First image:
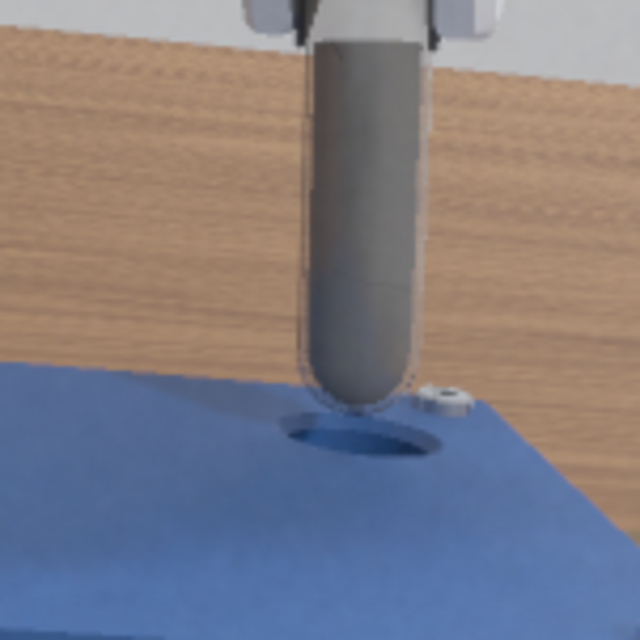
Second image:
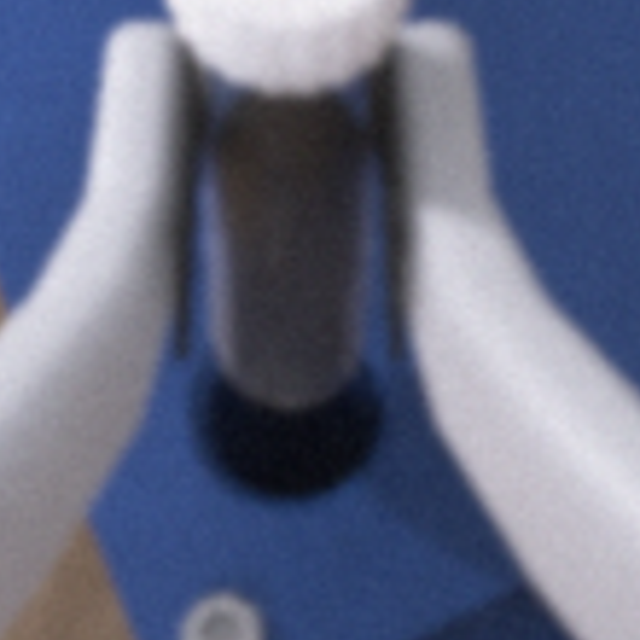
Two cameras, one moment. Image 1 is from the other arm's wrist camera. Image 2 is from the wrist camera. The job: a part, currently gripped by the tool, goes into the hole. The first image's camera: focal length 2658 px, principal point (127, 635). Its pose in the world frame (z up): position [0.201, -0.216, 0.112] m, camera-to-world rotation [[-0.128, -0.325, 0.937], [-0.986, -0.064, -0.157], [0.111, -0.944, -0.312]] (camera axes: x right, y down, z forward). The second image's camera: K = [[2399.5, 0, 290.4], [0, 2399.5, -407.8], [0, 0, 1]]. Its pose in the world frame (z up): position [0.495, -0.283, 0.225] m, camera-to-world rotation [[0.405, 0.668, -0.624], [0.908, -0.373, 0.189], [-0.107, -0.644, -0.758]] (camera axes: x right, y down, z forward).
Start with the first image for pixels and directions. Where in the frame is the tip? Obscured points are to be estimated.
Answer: (356, 413)
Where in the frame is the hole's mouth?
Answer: (358, 434)
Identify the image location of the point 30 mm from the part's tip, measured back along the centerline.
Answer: (367, 68)
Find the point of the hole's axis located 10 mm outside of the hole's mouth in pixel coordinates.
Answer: (374, 325)
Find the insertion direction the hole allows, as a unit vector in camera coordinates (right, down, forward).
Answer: [-0.11, 0.94, 0.31]
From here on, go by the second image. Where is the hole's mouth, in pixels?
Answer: (292, 405)
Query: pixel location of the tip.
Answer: (289, 356)
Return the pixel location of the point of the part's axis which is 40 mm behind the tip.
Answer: (289, 80)
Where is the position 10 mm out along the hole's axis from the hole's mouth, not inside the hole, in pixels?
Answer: (277, 348)
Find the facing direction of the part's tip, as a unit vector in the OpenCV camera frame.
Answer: [0.00, 0.65, 0.76]
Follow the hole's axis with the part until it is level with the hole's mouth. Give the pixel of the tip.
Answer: (292, 369)
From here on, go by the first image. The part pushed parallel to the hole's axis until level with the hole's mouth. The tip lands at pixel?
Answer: (352, 440)
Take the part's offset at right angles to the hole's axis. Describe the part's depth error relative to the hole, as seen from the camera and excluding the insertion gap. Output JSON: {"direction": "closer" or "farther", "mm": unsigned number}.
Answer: {"direction": "closer", "mm": 2.5}
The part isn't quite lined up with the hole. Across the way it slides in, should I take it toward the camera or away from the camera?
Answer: away
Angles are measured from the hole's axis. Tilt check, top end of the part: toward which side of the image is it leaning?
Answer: Left
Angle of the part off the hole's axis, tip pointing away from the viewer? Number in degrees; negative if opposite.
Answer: -1
